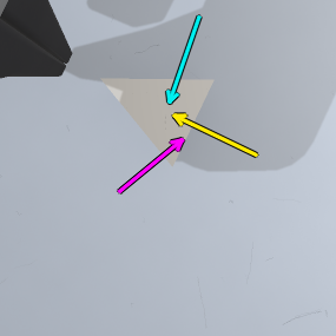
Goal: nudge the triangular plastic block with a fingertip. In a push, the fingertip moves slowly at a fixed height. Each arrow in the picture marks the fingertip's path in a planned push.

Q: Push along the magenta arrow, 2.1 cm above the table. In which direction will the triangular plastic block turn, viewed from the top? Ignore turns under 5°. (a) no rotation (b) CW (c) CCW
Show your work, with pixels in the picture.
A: The push goes from (119, 191) to (181, 140).
In the picture, it goes mostly right.
The center of mass is at (161, 109).
The push's line passes below the center of mass.
Pushing right, below the center of mass, turns it counterclockwise.
Answer: c
